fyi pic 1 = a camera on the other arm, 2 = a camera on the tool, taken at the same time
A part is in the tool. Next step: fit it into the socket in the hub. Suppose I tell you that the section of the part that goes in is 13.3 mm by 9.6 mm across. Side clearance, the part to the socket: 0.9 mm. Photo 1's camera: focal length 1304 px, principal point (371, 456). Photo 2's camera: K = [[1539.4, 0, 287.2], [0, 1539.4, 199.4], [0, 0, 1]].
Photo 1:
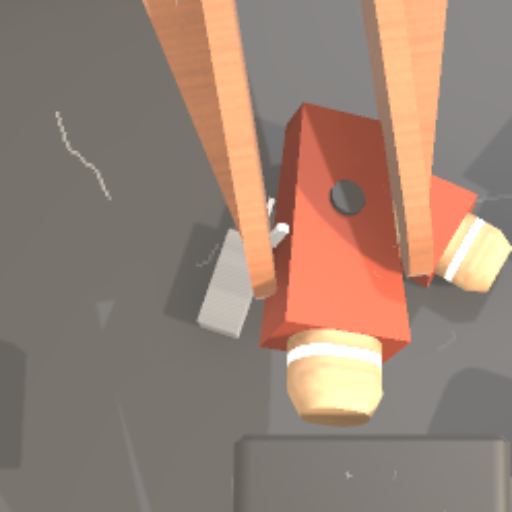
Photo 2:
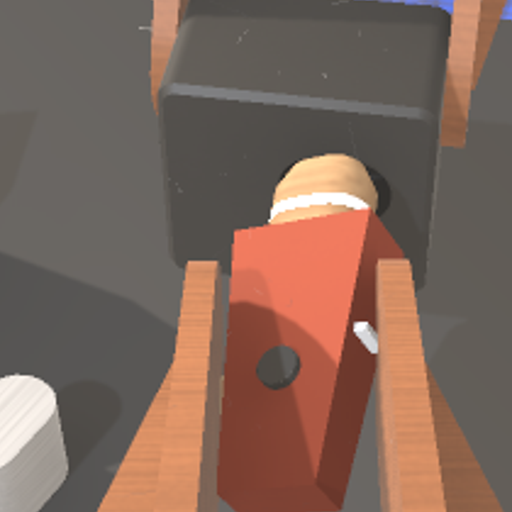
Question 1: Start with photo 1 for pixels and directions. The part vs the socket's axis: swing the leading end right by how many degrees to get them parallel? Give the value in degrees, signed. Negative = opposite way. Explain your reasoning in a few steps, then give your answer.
Leading end at (335, 417)
30 mm back along its center line: (334, 218)
If it were straight, that would be at (335, 203)
The difference has a component of 1.7 px left
At about 7.11 px/mm, that's 1.7 / 7.11 = 0.2 mm
Its rear end leans asin(0.2 / 30) = 0° that way
So: 0
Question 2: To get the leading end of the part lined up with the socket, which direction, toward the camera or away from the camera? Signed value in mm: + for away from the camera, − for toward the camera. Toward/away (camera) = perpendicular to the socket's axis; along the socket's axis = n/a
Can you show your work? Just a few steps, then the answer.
Photo 1: leading end at (335, 417), socket at (334, 447)
Photo 2: leading end at (329, 173), socket at (334, 191)
Let g be the gap along the axis, d the offset away from photo 1's camera, and s the offset to the right in photo 1
s ≈ 0.1 mm
In photo 1 it looks 4.1 mm out along the axis: 0.99 g - 0.12 d = 4.1
In photo 2 it looks -2.2 mm out along the axis: 0.7 g + 0.71 d + 0.11 s = -2.2
Solving: g = 3.4 mm, d = -6.4 mm
So: 6.4
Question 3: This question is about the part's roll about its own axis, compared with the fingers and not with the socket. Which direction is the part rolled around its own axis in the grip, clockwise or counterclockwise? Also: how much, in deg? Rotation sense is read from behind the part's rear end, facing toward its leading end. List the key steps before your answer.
Across its leading end, its midline runs from (302, 412) to (367, 421)
Square in the fingers, that would run from (299, 418) to (370, 416)
So it's rolled about 26° counterclockwise
So: 26° counterclockwise
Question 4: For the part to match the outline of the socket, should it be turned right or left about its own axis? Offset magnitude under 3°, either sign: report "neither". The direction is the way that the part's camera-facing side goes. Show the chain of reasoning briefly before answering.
Across its leading end, its midline runs from (302, 412) to (367, 421)
Matched to the socket, that would run from (299, 417) to (370, 417)
So it's rolled about 25° right
So: left
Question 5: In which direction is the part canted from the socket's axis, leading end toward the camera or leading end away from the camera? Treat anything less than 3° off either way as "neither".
toward
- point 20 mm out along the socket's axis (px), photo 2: (312, 303)
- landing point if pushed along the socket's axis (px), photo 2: (333, 155)
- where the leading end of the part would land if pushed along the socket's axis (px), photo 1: (335, 441)
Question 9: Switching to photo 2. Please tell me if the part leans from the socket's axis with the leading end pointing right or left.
left
